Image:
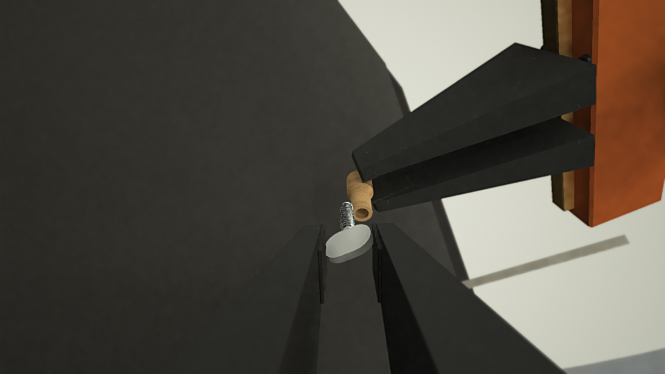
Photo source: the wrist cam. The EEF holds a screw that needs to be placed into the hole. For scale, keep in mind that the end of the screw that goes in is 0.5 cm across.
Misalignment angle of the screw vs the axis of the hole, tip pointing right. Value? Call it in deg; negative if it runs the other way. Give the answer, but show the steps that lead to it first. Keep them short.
Tip at [346, 207]
20 mm back along its center line: [348, 242]
If it were straight, that would be at [347, 246]
The difference has a component of 1.3 px right
At about 3.07 px/mm, that's 1.3 / 3.07 = 0.4 mm
Its rear end leans asin(0.4 / 20) = 1° that way, so its tip points left
Answer: -1
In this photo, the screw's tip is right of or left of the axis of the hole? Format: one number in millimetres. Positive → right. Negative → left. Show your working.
Tip at [346, 207], hole at [361, 213]
Gap along the axis ≈ 2.7 mm
Pushed straight in, it lands at [346, 202]
Its miss has a component of 14.9 px left
Scale that way ≈ 2.6 px/mm
Offset = 14.9 / 2.6 = 5.7 mm
Answer: -5.7
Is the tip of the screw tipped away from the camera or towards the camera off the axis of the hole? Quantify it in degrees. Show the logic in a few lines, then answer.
Tip at [346, 207]
20 mm back along its center line: [348, 242]
If it were straight, that would be at [347, 246]
The difference has a component of 3.3 px towards the camera
At about 2.18 px/mm, that's 3.3 / 2.18 = 1.5 mm
Its rear end leans asin(1.5 / 20) = 4° that way, so its tip points away from the camera
Answer: away, 4 degrees
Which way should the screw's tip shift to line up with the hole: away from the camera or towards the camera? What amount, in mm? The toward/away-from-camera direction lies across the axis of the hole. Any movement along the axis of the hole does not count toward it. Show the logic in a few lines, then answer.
Tip at [346, 207], hole at [361, 213]
Gap along the axis ≈ 2.7 mm
Pushed straight in, it lands at [346, 202]
Its miss has a component of 11.7 px towards the camera
Scale that way ≈ 2.0 px/mm
Offset = 11.7 / 2.0 = 5.8 mm
Answer: away, 5.8 mm
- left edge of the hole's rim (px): [355, 214]
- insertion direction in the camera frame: [0.01, -0.59, 0.81]
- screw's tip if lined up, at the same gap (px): [362, 218]
